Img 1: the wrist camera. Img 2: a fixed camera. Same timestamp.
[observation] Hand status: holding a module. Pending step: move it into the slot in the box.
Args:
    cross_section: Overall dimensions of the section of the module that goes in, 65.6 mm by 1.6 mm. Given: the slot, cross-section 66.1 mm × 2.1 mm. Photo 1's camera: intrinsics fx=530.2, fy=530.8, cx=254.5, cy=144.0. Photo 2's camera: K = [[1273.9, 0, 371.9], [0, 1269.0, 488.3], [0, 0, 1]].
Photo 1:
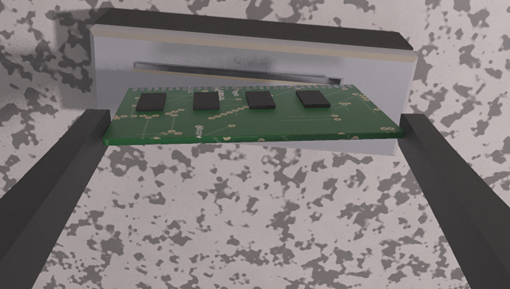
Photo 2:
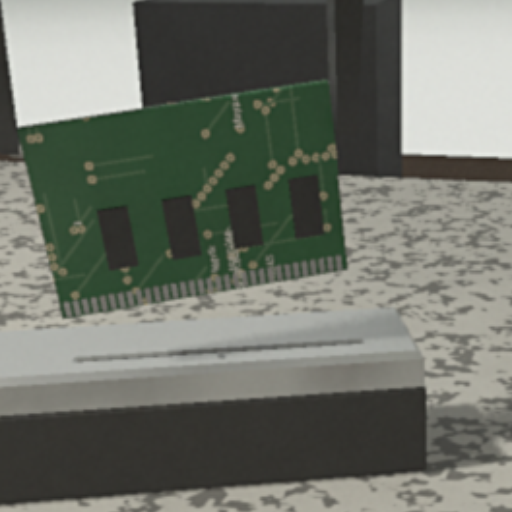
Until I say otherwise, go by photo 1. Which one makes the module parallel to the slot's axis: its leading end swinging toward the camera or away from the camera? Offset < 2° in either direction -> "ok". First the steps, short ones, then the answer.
Leading end at x=243, y=88
30 mm back along its center line: x=252, y=119
If it were straight, that would be at x=239, y=132
The difference has a component of 12.8 px toward the camera
At about 3.78 px/mm, that's 12.8 / 3.78 = 3.4 mm
Its tail end leans asin(3.4 / 30) = 7° that way, so its leading end points away from the camera
=> toward
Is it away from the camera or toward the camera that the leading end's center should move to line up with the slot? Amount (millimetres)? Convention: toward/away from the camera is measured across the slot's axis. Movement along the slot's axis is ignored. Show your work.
Photo 1: leading end at x=243, y=88, slot at x=237, y=74
Photo 2: leading end at x=207, y=293, slot at x=220, y=350
Let g be the gap along the axis, d the offset away from photo 1's camera, and s the offset to the right in photo 1
s ≈ 2.1 mm
In photo 1 it looks 3.8 mm out along the axis: 0.33 g + 0.94 d - 0.02 s = 3.8
In photo 2 it looks 13.1 mm out along the axis: 0.94 g + 0.34 d = 13.1
Solving: g = 14.3 mm, d = -0.9 mm
=> away, 0.9 mm
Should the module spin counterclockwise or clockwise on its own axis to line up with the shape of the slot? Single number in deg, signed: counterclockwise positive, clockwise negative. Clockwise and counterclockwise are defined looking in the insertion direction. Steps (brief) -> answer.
Across its leading end, its midline runs from x=133, y=90 to x=348, y=86
Matched to the slot, that would run from x=133, y=82 to x=347, y=94
So it's rolled about 4° counterclockwise
=> -4
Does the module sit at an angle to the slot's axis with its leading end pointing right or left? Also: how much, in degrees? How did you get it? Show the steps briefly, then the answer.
Leading end at x=243, y=88
30 mm back along its center line: x=252, y=119
If it were straight, that would be at x=239, y=132
The difference has a component of 11.0 px right
At about 4.15 px/mm, that's 11.0 / 4.15 = 2.7 mm
Its tail end leans asin(2.7 / 30) = 5° that way, so its leading end points left
=> left, 5°
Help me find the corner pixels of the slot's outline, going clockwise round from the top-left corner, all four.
x=135, y=63, x=339, y=79, x=338, y=86, x=135, y=69
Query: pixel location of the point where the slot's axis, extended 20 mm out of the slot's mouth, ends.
x=234, y=97
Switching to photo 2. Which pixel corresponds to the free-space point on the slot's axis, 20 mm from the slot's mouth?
x=214, y=267
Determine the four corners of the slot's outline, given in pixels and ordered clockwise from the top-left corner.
x=79, y=357, x=356, y=339, x=358, y=342, x=79, y=360
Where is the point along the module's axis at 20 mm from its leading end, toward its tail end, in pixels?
x=193, y=210
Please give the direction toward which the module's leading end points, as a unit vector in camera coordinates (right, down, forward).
[0.08, 0.83, 0.55]
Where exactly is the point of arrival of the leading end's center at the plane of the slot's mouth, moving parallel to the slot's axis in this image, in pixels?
x=211, y=352
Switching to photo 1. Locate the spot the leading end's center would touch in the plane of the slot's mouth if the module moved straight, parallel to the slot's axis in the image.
x=244, y=72
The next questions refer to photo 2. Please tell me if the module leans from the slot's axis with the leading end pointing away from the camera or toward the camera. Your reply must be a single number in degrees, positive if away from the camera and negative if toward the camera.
7
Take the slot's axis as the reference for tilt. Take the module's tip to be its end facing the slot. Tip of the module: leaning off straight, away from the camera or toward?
Away
